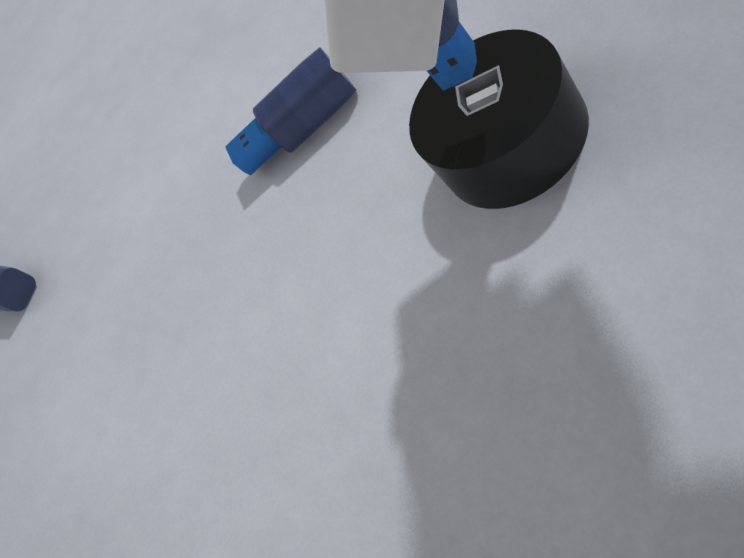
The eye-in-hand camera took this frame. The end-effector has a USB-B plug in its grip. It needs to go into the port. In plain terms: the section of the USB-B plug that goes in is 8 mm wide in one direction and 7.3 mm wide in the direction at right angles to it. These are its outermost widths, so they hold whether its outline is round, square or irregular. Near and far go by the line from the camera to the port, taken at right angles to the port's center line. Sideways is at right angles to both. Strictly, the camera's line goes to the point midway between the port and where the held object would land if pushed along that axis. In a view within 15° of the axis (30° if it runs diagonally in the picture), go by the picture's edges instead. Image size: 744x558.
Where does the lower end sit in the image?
(456, 68)
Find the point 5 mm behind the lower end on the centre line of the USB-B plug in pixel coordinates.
(443, 52)
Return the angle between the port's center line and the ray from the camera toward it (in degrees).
48°
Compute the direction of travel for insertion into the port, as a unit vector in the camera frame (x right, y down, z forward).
[0.54, 0.42, 0.73]
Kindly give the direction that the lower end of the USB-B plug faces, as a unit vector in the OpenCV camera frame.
[0.54, 0.35, 0.77]
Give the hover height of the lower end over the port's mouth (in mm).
12 mm
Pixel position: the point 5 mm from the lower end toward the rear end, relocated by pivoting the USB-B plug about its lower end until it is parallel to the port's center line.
(442, 50)
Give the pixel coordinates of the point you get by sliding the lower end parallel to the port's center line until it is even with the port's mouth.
(484, 108)
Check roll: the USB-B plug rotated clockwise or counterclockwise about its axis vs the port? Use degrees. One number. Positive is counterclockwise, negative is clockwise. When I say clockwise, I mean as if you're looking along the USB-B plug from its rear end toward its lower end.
-4
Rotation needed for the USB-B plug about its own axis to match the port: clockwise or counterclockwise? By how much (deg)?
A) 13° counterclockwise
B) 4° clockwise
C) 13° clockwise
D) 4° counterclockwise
D
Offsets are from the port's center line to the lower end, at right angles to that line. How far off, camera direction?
4 mm too close to the camera.
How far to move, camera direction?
4 mm away from the camera.
